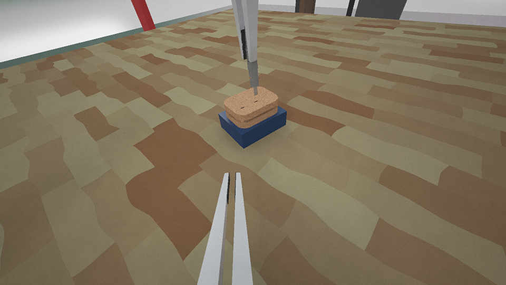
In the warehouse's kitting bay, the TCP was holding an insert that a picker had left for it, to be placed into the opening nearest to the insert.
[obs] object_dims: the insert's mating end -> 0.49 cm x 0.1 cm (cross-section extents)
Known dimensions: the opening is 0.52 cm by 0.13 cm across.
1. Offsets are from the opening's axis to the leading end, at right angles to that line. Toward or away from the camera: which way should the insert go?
Away from the camera
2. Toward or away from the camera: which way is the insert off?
Toward the camera
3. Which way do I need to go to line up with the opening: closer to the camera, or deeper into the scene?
Deeper into the scene.
